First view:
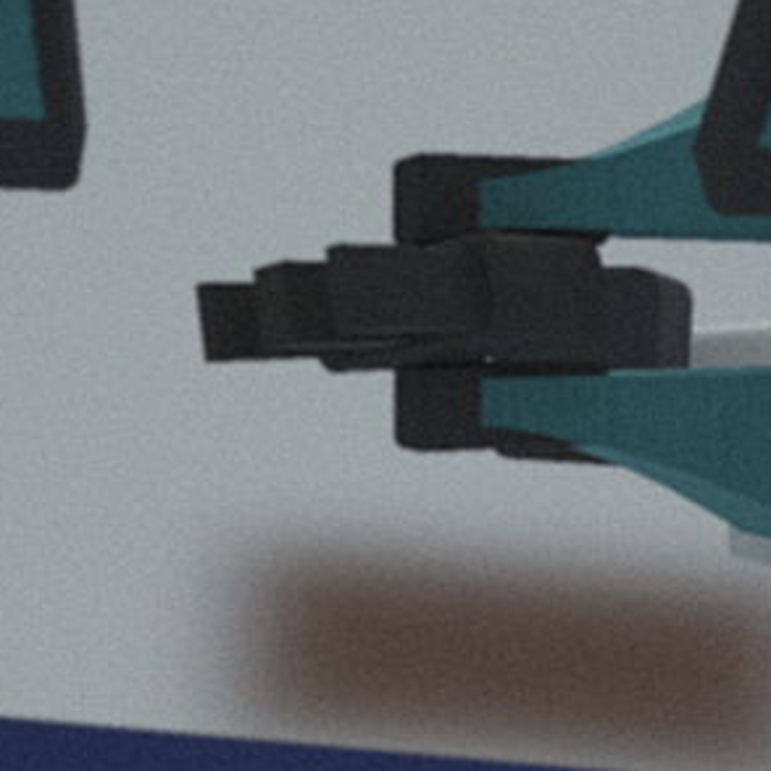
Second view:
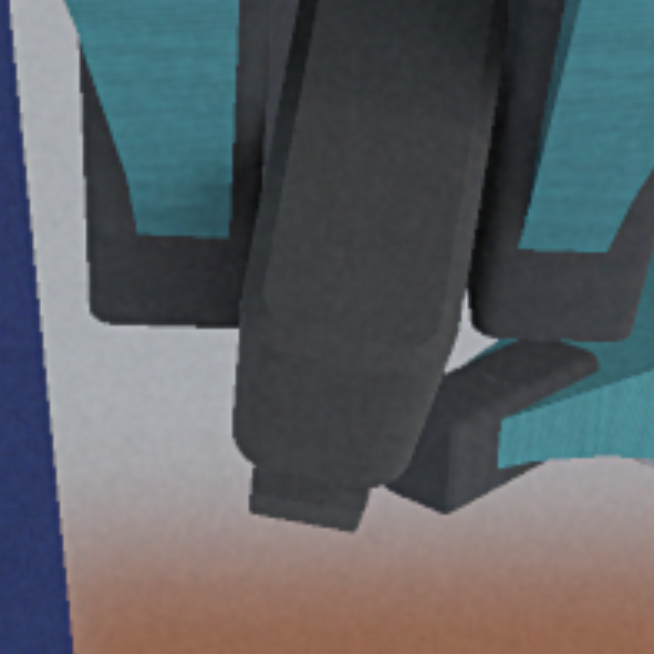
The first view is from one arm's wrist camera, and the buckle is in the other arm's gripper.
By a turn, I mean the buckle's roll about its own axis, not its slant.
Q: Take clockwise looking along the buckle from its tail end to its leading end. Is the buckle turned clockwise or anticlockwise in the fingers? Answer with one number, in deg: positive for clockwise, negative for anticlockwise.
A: 9
